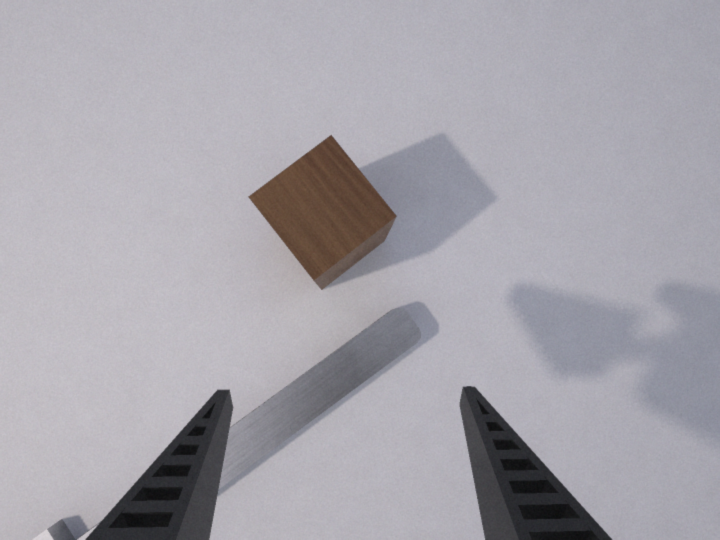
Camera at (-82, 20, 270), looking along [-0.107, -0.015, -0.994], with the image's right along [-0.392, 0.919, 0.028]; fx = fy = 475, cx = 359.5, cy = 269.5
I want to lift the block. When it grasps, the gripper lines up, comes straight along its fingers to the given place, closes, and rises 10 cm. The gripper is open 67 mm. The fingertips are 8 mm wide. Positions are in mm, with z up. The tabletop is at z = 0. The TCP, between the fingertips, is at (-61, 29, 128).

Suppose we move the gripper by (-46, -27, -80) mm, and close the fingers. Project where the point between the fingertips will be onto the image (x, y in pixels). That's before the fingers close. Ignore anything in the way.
(332, 254)

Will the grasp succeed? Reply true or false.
false
